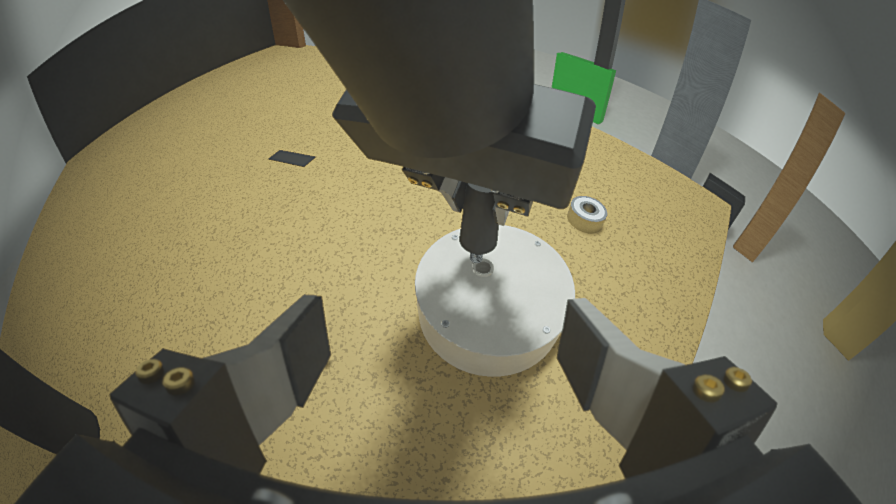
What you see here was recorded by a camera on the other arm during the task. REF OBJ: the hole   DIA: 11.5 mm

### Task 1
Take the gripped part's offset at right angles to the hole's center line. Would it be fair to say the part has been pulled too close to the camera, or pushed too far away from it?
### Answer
pushed

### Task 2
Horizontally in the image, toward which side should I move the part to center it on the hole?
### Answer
The right.

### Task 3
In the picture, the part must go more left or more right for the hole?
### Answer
More right

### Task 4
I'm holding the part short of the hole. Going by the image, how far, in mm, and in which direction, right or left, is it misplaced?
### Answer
6 mm, left
